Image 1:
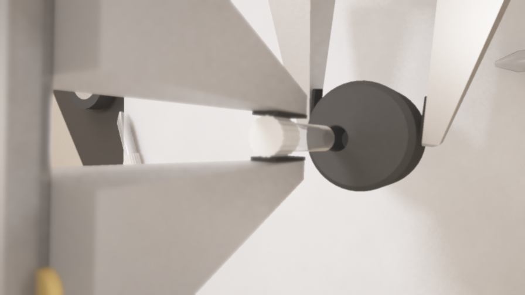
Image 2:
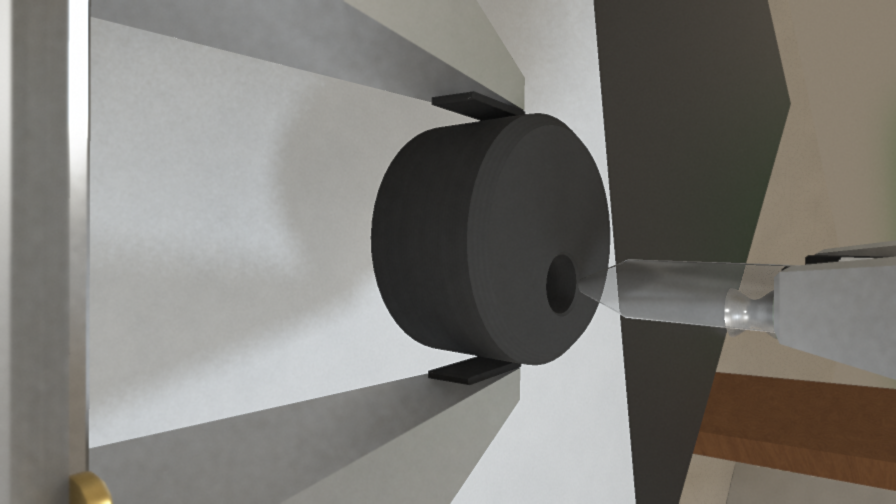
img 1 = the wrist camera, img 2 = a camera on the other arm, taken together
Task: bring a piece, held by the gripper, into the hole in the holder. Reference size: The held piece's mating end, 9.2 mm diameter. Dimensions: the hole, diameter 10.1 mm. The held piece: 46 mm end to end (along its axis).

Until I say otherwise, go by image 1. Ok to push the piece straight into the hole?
Yes. It's lined up and straight, so push it straight in.

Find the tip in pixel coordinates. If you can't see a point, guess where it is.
(331, 138)

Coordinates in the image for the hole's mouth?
(335, 138)

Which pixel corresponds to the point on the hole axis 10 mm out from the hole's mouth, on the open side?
(324, 138)

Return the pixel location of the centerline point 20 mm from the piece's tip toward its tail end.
(308, 137)

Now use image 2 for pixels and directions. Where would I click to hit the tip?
(581, 285)

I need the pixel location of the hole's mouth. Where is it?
(563, 284)

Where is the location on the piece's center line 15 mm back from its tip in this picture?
(671, 291)

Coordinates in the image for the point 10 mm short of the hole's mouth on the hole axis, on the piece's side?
(618, 287)

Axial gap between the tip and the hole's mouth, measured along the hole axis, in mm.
3.5 mm

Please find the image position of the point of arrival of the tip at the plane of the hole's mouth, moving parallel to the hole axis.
(563, 284)

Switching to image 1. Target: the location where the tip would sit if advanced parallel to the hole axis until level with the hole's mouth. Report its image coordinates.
(335, 138)
